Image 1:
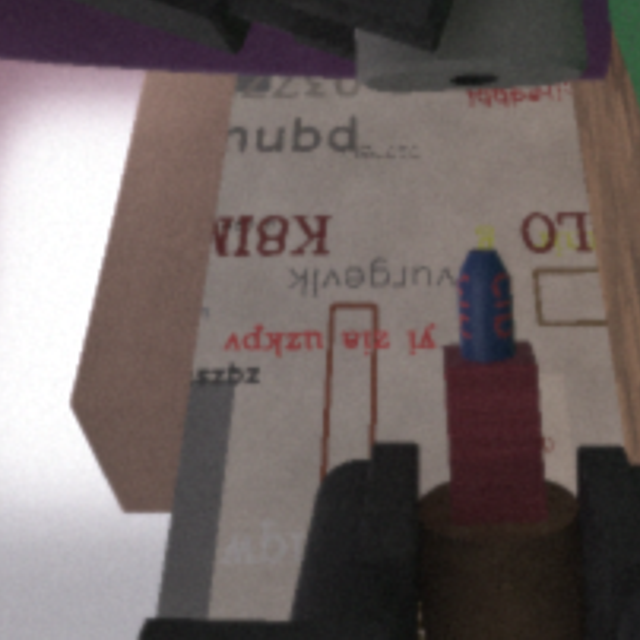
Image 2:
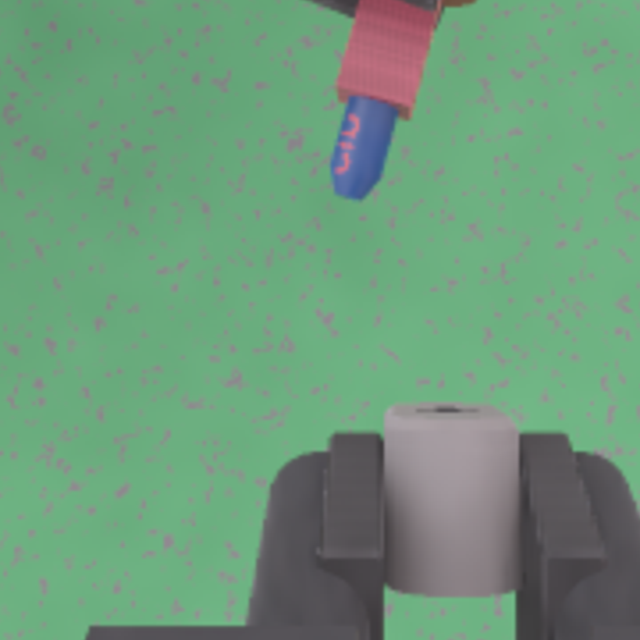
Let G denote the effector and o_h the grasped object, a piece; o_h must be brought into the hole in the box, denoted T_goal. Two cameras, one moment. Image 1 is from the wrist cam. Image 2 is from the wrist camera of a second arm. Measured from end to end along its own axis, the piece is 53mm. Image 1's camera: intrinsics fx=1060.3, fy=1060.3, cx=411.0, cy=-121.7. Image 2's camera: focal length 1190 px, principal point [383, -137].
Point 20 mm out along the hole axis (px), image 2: [443, 231]
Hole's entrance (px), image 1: [474, 79]
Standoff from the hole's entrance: 23.9 mm
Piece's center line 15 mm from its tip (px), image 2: [380, 80]
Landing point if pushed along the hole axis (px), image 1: [469, 58]
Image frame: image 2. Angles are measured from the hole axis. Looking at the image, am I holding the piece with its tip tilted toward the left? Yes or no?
Yes
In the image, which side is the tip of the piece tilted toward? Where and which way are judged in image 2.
Left
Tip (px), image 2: [348, 197]
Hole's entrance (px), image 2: [447, 409]
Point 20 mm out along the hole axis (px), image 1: [484, 227]
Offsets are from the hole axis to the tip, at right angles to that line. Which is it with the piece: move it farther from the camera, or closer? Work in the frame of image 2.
Move it farther from the camera, 1.0 mm.
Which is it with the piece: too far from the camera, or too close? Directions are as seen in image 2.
Too close to the camera, 1.0 mm.
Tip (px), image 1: [482, 251]
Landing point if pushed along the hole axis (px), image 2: [346, 410]
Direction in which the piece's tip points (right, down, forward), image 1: [-0.05, -0.99, 0.16]
